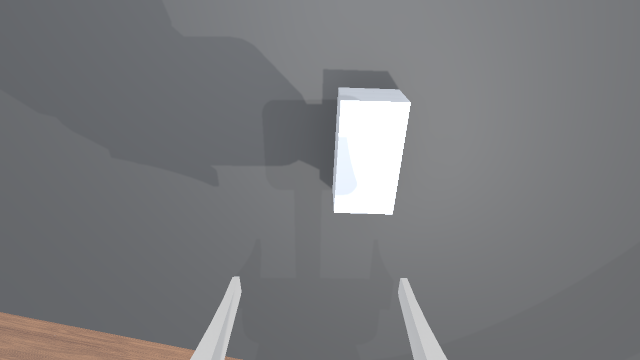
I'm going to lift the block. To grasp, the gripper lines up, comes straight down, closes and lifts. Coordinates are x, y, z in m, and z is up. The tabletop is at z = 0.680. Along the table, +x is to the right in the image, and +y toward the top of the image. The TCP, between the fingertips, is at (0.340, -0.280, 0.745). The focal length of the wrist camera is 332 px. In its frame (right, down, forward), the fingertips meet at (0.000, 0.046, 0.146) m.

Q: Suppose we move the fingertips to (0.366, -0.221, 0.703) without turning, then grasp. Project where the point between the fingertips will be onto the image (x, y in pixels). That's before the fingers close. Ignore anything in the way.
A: (377, 126)

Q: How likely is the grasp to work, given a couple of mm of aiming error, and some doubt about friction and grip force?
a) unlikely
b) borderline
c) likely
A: b
